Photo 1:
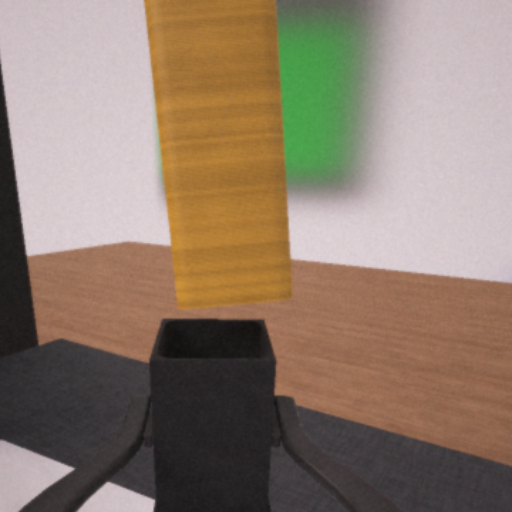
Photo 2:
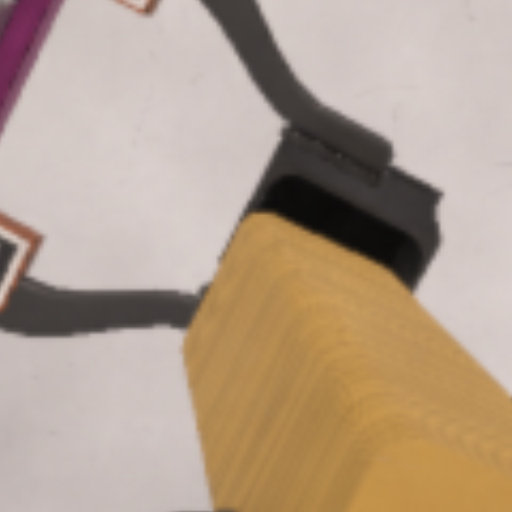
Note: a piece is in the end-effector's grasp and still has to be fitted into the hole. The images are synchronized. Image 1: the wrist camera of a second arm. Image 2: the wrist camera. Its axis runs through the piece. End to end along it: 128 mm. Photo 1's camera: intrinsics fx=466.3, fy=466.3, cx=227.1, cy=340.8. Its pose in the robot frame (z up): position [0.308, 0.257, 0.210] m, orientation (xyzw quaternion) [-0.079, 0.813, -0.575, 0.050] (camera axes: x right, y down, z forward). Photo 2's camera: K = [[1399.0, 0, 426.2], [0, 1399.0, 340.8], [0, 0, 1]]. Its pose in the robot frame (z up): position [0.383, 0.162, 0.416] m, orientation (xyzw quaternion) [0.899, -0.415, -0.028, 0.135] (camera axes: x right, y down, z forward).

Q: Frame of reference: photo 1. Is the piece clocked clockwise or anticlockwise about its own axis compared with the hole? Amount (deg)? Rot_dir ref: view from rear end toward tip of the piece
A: anticlockwise, 1 deg
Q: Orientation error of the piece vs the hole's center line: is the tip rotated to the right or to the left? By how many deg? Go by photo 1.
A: right, 6 deg
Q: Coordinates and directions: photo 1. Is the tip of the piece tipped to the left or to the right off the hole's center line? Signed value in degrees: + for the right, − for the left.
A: +6
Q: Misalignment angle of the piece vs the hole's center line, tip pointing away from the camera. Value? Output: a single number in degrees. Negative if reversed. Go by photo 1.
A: -9
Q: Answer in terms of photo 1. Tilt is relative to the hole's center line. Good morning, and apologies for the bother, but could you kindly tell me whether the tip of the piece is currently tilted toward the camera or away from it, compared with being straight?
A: Toward
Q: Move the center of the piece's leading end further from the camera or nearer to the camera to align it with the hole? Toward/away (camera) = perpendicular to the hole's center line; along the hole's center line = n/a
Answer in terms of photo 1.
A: further
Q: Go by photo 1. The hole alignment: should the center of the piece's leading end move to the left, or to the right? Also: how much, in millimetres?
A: left, 5.8 mm
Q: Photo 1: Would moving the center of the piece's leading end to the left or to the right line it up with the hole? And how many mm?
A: left, 5.8 mm
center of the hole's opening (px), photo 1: (213, 337)
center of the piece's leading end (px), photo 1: (233, 297)
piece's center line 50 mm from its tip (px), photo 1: (217, 110)
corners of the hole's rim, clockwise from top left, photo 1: (166, 319), (260, 320), (270, 358), (154, 358)
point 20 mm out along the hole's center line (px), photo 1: (213, 272)
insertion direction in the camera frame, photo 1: [-0.02, 0.93, 0.37]
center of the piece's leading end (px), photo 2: (290, 319)
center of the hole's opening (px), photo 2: (316, 279)
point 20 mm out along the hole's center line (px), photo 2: (310, 304)
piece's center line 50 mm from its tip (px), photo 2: (333, 398)
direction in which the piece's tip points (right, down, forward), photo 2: [-0.21, -0.24, 0.95]
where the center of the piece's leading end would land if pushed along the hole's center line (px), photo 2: (295, 302)
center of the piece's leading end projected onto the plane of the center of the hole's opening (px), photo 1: (232, 339)
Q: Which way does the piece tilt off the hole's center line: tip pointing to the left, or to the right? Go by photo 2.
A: left
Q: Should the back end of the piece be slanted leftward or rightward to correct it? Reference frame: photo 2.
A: It should be slanted leftward.
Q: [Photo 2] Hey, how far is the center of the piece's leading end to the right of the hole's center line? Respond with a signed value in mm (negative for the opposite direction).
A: -4.0
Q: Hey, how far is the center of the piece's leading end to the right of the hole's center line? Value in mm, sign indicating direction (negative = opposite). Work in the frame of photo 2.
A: -4.0
